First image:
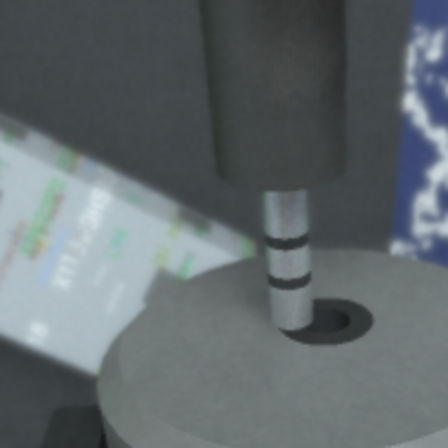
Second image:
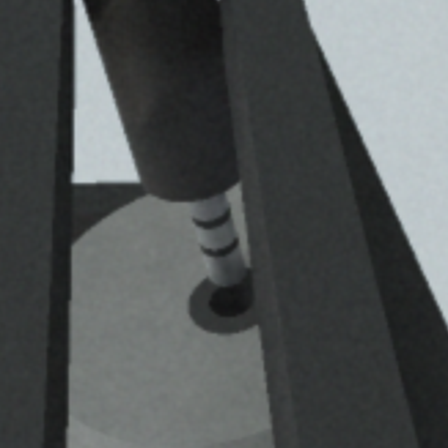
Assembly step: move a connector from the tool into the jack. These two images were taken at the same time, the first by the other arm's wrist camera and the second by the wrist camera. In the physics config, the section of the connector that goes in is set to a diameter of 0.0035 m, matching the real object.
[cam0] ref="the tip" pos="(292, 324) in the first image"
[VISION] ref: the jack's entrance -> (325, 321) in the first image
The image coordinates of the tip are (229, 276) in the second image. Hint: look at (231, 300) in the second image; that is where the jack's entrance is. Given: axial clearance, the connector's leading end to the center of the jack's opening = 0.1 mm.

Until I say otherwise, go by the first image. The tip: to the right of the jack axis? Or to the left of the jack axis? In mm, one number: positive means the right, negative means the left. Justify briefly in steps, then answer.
Tip at (292, 324), jack at (325, 321)
Gap along the axis ≈ 0.1 mm
Pushed straight in, it lands at (292, 326)
Its miss has a component of 33.7 px to the left
Scale that way ≈ 11.75 px/mm
Offset = 33.7 / 11.75 = 2.9 mm
So: -2.9
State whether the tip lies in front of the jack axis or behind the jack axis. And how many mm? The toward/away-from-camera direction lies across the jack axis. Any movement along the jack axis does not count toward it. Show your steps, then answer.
The first image: tip at (292, 324), jack at (325, 321)
The second image: tip at (229, 276), jack at (231, 300)
Let g be the gap along the axis, d the offset away from the first image's camera, and s the offset to the right in the first image
s ≈ -2.9 mm
In the first image it looks -0.2 mm out along the axis: 0.87 g + 0.49 d + 0.01 s = -0.2
In the second image it looks 0.4 mm across the axis (right is positive): 0.95 d - 0.32 s = 0.4
Solving: g = 0.1 mm, d = -0.6 mm
So: 0.6 mm in front
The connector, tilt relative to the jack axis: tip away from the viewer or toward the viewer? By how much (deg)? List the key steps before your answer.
Tip at (292, 324)
20 mm back along its center line: (277, 85)
If it were straight, that would be at (277, 85)
The difference has a component of 0.0 px away from the viewer
At about 4.43 px/mm, that's 0.0 / 4.43 = 0.0 mm
Its tail end leans asin(0.0 / 20) = 0° that way
So: 0°
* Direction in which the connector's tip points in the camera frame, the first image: [0.03, 0.79, 0.61]
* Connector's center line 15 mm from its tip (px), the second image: (194, 153)
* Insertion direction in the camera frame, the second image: [0.23, 0.81, 0.54]
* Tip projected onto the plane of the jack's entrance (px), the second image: (229, 277)
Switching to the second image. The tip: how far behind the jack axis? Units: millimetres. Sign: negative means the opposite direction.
2.9
